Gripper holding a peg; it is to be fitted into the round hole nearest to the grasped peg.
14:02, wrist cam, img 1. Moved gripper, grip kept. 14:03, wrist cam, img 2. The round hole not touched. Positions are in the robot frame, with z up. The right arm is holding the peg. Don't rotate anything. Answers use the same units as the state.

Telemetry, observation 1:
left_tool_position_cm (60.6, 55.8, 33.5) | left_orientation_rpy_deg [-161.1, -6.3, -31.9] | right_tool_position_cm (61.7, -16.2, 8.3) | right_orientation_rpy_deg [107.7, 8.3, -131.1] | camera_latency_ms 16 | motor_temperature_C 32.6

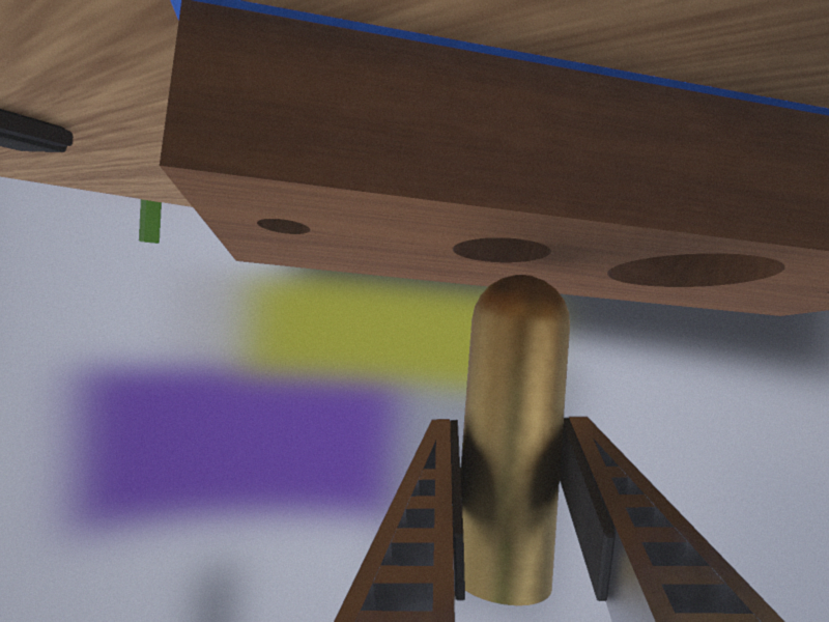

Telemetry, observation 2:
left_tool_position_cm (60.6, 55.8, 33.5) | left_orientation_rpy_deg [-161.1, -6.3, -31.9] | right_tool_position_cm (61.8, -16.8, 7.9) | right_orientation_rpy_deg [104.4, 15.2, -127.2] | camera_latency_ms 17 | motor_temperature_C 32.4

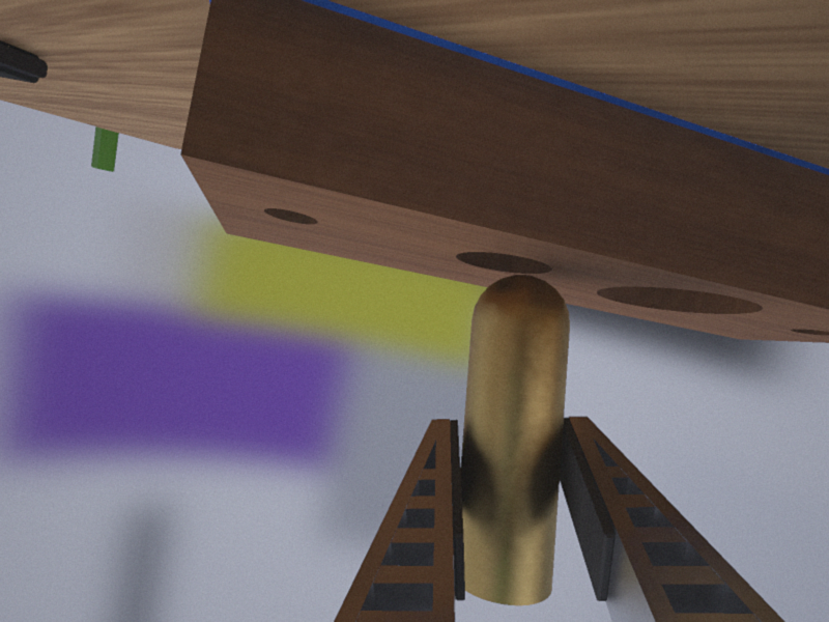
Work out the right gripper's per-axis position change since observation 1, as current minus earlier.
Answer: (0.1, -0.6, -0.4)

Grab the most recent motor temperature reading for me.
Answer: 32.4 C

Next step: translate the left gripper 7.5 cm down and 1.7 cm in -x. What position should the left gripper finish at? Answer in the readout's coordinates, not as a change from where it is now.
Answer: (58.9, 55.8, 26.0)
